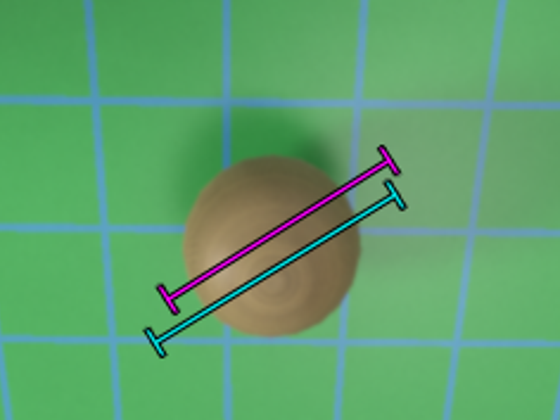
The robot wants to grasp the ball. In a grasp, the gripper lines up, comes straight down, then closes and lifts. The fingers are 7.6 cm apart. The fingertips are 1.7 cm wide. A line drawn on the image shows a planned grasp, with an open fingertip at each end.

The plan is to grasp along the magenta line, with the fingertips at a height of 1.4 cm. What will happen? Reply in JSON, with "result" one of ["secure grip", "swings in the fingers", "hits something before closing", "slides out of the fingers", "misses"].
{"result": "secure grip"}
